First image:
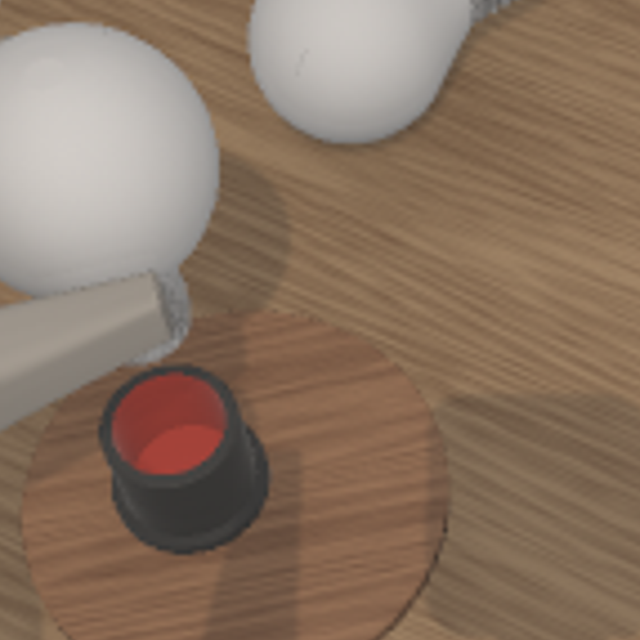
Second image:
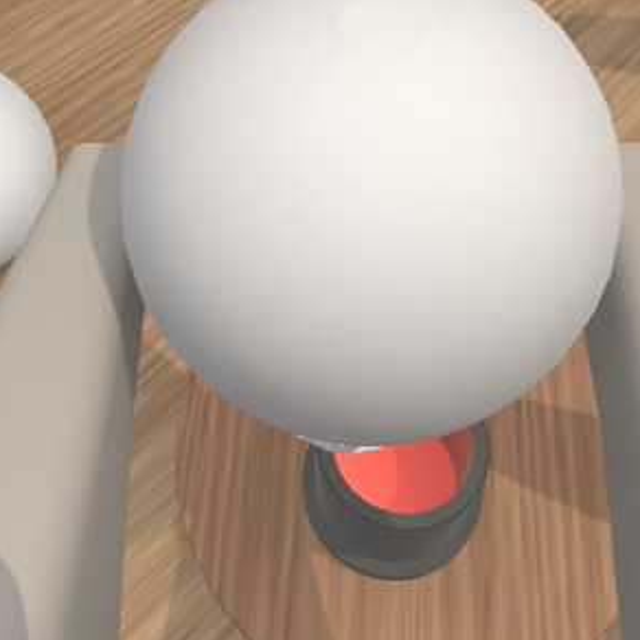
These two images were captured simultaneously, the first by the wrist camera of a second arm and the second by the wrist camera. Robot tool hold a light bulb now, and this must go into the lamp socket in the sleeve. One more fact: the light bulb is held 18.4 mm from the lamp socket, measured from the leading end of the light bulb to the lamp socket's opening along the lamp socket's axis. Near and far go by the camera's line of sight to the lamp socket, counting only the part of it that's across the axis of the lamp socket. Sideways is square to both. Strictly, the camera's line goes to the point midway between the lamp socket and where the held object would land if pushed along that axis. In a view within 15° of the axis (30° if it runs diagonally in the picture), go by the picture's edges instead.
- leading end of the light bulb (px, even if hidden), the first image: x=139, y=321
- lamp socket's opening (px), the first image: x=168, y=423
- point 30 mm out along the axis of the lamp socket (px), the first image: x=129, y=322
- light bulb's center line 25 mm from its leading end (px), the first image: x=102, y=226
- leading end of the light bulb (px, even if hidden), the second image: x=348, y=384
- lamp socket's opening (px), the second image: x=403, y=441
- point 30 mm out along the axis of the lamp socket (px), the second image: x=429, y=346
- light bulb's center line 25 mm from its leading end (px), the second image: x=358, y=280
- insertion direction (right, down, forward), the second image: [0.00, 0.55, 0.84]
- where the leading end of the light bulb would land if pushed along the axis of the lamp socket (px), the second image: x=343, y=437
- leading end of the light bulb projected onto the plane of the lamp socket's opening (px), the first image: x=162, y=382
